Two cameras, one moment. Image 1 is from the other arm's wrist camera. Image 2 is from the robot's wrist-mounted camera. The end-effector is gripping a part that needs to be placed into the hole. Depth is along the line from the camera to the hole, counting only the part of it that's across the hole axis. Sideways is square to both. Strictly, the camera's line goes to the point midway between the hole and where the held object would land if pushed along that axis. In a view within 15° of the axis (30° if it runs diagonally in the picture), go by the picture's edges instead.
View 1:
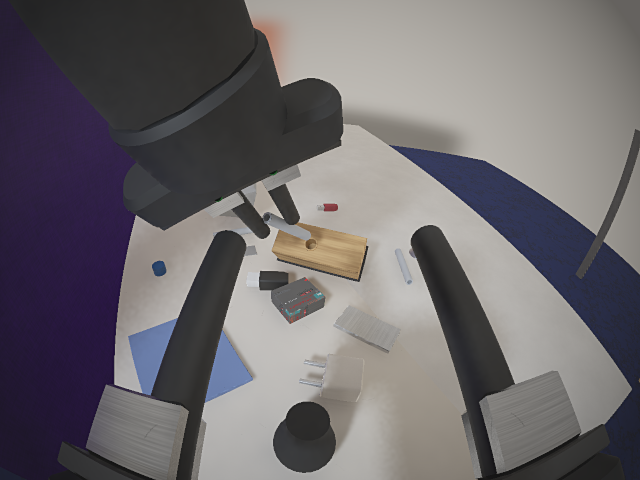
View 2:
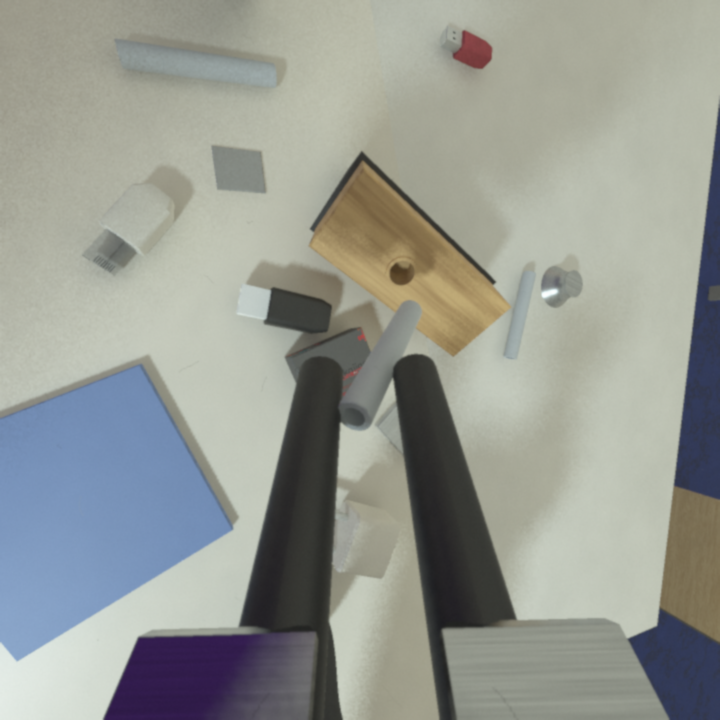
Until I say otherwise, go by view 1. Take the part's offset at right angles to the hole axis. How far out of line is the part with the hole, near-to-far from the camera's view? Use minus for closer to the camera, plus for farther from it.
-3.3 mm
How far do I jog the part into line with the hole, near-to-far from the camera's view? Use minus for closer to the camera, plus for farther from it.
+3.3 mm
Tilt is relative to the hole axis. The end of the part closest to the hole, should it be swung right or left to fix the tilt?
It should be swung left.
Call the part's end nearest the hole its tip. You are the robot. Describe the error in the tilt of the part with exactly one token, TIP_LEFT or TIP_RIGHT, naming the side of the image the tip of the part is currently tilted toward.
TIP_RIGHT
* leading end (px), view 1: (306, 235)
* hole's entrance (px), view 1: (310, 244)
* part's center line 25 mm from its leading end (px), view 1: (293, 229)
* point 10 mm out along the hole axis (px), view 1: (309, 241)
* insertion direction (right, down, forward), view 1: [0.10, 0.35, 0.93]
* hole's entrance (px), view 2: (401, 273)
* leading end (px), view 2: (410, 311)
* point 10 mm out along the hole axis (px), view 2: (404, 280)
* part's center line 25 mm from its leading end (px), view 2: (395, 339)
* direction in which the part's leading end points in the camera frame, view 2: [0.32, -0.53, 0.78]
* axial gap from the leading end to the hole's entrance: 35.3 mm
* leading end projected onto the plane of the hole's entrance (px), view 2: (401, 279)
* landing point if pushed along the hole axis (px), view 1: (311, 246)
